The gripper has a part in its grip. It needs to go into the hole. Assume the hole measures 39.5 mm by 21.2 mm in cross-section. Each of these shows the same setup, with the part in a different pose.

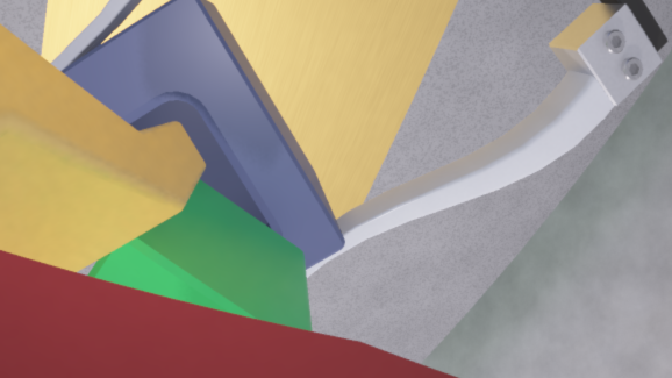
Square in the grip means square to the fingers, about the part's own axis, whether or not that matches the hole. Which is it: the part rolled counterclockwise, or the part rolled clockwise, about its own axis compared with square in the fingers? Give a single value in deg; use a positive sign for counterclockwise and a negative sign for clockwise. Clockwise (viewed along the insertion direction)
23
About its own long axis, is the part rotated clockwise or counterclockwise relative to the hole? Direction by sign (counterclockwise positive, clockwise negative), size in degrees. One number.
23
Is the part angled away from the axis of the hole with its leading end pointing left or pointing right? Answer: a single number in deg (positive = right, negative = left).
3
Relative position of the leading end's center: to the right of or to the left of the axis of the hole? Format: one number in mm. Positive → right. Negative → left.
7.5
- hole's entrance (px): (191, 198)

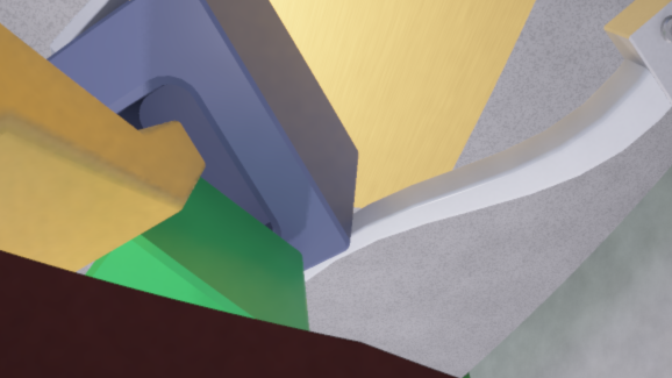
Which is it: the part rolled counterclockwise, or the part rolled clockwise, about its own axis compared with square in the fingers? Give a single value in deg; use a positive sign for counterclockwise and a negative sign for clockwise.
21
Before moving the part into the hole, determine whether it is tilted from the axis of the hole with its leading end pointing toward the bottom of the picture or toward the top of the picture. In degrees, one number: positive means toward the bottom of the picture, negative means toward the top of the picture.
5
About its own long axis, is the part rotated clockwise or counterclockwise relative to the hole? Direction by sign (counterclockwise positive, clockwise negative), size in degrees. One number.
21
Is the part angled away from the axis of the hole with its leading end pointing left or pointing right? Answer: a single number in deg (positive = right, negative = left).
-8
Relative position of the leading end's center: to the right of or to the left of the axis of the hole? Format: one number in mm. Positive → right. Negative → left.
7.8
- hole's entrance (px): (185, 187)

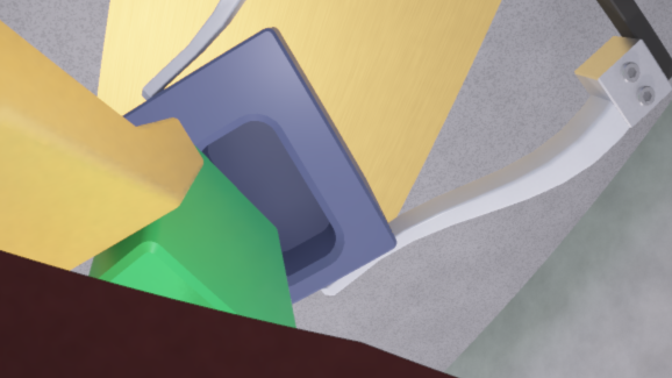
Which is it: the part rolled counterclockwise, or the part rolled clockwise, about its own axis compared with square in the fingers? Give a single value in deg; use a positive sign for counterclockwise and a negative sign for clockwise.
9
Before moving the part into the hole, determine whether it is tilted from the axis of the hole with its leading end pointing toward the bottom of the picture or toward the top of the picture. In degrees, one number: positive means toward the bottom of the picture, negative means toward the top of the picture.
-11
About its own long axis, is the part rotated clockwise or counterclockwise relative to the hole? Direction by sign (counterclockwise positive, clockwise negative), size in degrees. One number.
9
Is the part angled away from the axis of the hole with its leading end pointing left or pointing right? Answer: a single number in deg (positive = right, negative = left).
-6
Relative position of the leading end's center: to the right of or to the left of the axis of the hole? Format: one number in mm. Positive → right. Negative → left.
-11.5
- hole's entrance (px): (267, 204)
